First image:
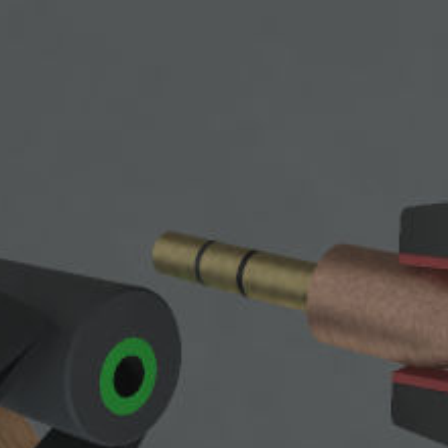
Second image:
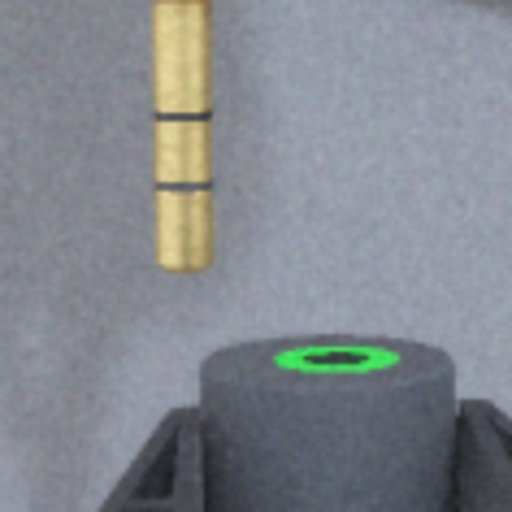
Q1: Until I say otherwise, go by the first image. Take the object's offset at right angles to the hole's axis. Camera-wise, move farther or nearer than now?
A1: Farther
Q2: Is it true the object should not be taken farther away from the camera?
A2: No
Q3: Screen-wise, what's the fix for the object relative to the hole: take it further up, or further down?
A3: Take it further down on the screen.
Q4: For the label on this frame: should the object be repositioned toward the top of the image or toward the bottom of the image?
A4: Bottom
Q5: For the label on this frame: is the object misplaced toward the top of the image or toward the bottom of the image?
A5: Top
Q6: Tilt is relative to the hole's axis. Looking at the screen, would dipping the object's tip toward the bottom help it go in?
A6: Yes
